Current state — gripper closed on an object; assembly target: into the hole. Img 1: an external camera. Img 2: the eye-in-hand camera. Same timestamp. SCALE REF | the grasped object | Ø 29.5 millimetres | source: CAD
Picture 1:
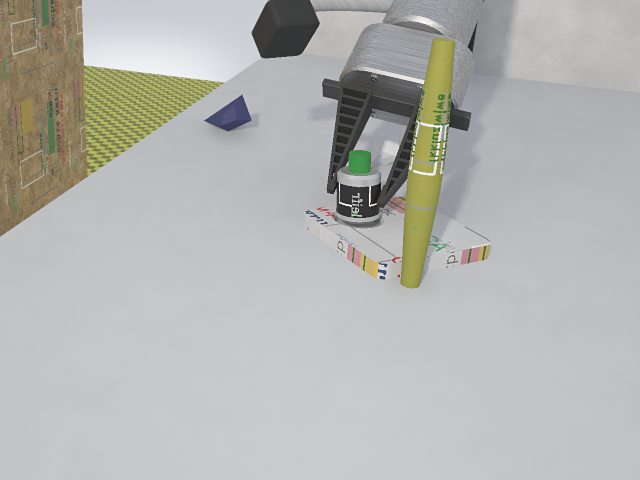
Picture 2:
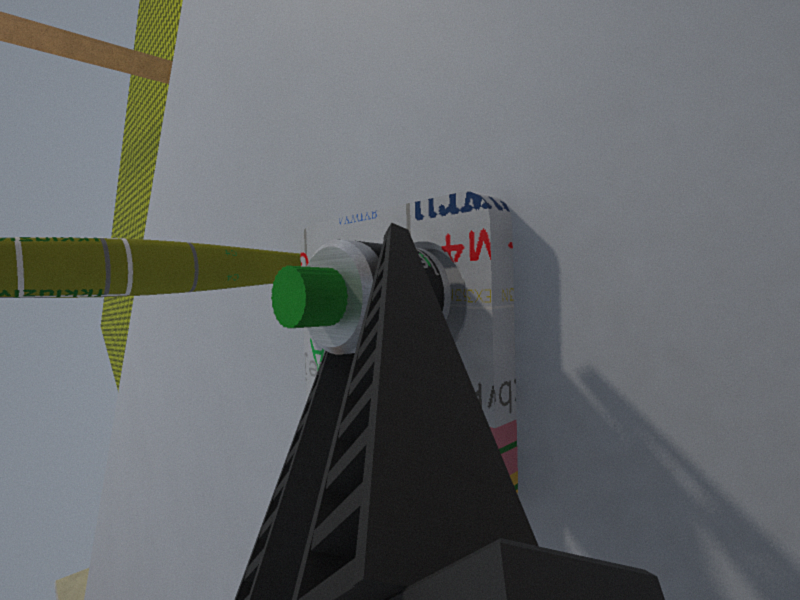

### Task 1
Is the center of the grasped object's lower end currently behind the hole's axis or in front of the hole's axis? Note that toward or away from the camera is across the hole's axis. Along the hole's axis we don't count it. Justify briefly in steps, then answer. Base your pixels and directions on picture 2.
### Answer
Picture 2: leading end at [416, 296], hole at [421, 300]
Picture 1: leading end at [357, 217], hole at [358, 218]
Let g be the gap along the axis, d the offset away from picture 2's camera, and s the offset downward in picture 2
s ≈ -1.2 mm
In picture 2 it looks 1.4 mm out along the axis: 0.7 g + 0.72 d = 1.4
In picture 1 it looks 0.4 mm out along the axis: 0.93 g - 0.28 d + 0.23 s = 0.4
Solving: g = 1.0 mm, d = 1.0 mm
Answer: Behind

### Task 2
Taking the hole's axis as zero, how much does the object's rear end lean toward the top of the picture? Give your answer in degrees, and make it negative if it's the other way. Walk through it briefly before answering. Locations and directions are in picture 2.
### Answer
Leading end at [416, 296]
30 mm back along its center line: [339, 296]
If it were straight, that would be at [335, 301]
The difference has a component of 4.7 px toward the top of the picture
At about 3.86 px/mm, that's 4.7 / 3.86 = 1.2 mm
Its rear end leans asin(1.2 / 30) = 2° that way, so its leading end points toward the bottom of the picture
Answer: 2

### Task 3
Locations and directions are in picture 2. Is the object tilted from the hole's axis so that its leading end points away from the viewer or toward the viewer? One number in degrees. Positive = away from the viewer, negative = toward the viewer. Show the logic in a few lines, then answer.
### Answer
If it were straight, the object would be seen about 45° from end-on
It's seen about 42° from end-on
Its rear end leans 45 - 42 = 3° toward the viewer, so its leading end points away from the viewer
Answer: 3

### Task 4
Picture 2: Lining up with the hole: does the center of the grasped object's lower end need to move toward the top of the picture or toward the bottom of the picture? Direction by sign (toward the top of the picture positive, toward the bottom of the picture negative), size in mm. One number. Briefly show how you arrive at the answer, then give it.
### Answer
Leading end at [416, 296], hole at [421, 300]
Gap along the axis ≈ 1.0 mm
Pushed straight in, it lands at [418, 296]
Its miss has a component of 4.0 px toward the top of the picture
Scale that way ≈ 3.26 px/mm
Offset = 4.0 / 3.26 = 1.2 mm
Answer: -1.2
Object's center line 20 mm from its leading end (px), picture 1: [358, 189]
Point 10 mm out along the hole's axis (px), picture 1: [359, 204]
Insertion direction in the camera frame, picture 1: [-0.08, 0.92, 0.39]
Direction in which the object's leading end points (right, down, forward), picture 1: [-0.02, 0.93, 0.37]
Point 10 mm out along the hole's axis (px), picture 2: [397, 301]
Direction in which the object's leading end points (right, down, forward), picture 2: [0.69, -0.01, 0.72]
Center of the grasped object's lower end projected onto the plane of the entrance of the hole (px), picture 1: [357, 218]

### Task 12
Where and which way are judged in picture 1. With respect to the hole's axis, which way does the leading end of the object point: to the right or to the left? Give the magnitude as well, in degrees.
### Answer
Right, 4°

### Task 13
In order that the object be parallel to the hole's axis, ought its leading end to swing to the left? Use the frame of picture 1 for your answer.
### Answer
Yes
